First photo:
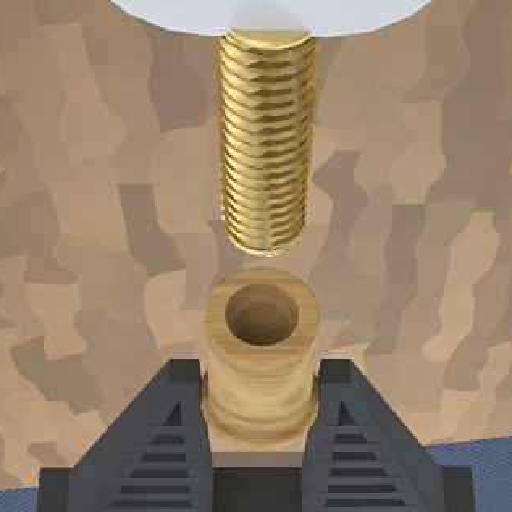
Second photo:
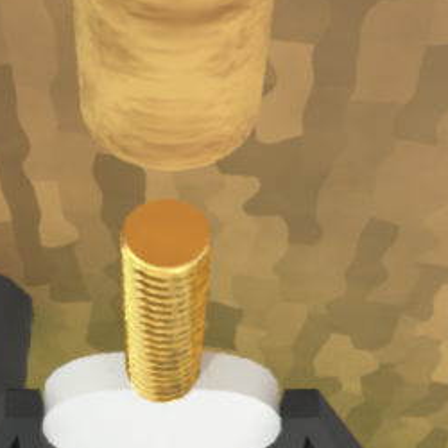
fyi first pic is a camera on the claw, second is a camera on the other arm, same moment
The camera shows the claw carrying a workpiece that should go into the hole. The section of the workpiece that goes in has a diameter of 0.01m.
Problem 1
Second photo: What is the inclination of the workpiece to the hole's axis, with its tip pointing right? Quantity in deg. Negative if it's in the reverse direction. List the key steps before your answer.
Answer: Tip at (166, 232)
50 mm back along its center line: (160, 437)
If it were straight, that would be at (160, 437)
The difference has a component of 0.0 px left
At about 6.62 px/mm, that's 0.0 / 6.62 = 0.0 mm
Its rear end leans asin(0.0 / 50) = 0° that way
Answer: 0
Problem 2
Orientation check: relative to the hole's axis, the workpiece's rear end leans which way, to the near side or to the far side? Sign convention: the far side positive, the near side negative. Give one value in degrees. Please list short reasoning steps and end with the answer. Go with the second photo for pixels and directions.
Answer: Tip at (166, 232)
50 mm back along its center line: (160, 437)
If it were straight, that would be at (160, 437)
The difference has a component of 0.0 px to the near side
At about 5.96 px/mm, that's 0.0 / 5.96 = 0.0 mm
Its rear end leans asin(0.0 / 50) = 0° that way
Answer: 0
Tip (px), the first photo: (263, 224)
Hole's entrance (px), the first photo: (261, 314)
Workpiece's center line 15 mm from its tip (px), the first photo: (266, 130)
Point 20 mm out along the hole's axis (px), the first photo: (264, 218)
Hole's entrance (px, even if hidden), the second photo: (170, 102)
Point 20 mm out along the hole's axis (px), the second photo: (166, 238)
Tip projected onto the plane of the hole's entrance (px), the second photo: (170, 102)
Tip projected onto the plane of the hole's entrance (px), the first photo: (261, 314)
